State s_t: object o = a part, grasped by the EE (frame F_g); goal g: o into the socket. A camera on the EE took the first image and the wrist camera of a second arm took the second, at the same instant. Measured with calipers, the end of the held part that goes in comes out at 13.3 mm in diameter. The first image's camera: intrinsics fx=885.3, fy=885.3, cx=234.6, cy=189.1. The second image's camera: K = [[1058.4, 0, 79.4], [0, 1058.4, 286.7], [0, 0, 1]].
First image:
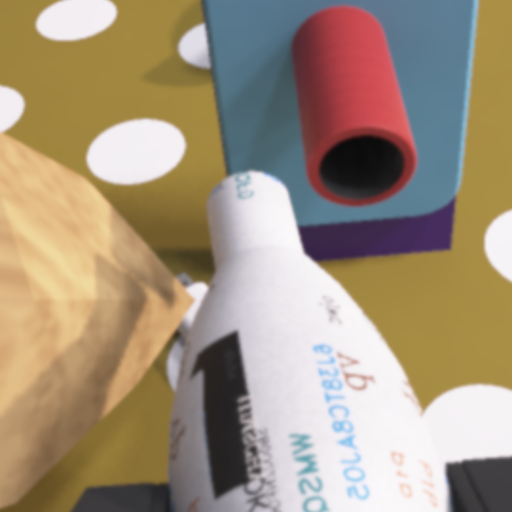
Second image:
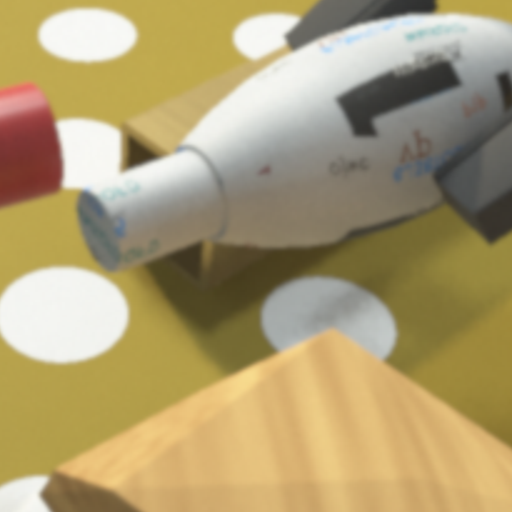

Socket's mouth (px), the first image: (361, 168)
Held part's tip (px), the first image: (247, 201)
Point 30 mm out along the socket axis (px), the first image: (390, 316)
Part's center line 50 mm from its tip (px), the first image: (304, 480)
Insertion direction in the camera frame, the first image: [-0.02, -0.68, 0.74]
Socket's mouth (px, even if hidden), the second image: (43, 138)
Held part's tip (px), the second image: (97, 231)
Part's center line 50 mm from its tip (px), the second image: (365, 130)
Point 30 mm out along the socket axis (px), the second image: (216, 94)
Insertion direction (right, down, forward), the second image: [-0.92, 0.28, -0.28]
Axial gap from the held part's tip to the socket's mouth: 1 mm
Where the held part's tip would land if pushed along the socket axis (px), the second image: (92, 232)
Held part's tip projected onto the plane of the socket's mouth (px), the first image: (247, 198)

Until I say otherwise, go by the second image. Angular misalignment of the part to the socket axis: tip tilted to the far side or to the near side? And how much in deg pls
Near side, 4.4°

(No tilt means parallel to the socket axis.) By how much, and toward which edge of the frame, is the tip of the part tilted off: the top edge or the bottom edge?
4.1° toward the bottom edge

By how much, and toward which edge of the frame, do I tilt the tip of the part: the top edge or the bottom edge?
4.1° toward the top edge

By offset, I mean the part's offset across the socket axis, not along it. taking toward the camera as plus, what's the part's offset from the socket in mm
+11 mm
